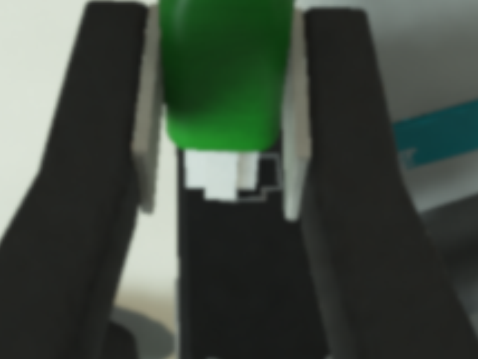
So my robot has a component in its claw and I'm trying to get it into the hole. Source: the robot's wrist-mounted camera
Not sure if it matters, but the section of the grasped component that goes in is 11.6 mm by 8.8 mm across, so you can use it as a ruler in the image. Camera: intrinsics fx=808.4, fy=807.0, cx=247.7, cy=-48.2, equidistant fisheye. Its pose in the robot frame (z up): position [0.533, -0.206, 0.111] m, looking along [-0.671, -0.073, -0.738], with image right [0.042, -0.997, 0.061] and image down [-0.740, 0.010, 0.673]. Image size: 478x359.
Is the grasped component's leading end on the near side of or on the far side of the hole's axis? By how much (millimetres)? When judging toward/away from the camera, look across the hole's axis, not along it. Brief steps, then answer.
Tip at (221, 172), hole at (246, 172)
Gap along the axis ≈ 10.3 mm
Pushed straight in, it lands at (220, 202)
Its miss has a component of 30.7 px to the near side
Scale that way ≈ 4.54 px/mm
Offset = 30.7 / 4.54 = 6.8 mm
Answer: near side, 6.8 mm
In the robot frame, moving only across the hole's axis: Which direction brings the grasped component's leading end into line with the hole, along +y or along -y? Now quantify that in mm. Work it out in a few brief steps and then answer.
Move right ≈ 4.5 mm, along [0.00, -1.00, 0.10]
Move to the far side ≈ 6.8 mm, along [0.00, -0.10, -1.00]
y: 4.5 × -1.0 + 6.8 × -0.1 = -5.2 mm
Answer: -y, 5.2 mm
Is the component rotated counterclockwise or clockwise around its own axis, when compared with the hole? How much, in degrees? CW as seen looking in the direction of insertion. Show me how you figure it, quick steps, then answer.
Across its tip, its midline runs from (187, 171) to (254, 173)
Matched to the hole, that would run from (187, 173) to (254, 171)
So it's rolled about 4° clockwise
Answer: clockwise, 4 degrees
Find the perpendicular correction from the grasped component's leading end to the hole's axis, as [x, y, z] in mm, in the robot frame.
[0.0, -5.2, -6.3]
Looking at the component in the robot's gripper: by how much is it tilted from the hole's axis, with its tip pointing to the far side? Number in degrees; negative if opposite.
0
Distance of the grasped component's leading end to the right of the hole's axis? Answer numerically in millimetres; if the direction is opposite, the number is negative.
-4.5
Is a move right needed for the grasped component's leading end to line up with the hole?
yes
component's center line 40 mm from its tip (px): (225, 15)
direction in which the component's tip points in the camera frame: [-0.04, 0.74, 0.67]
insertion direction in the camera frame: [-0.04, 0.74, 0.67]
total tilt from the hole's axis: 0 degrees
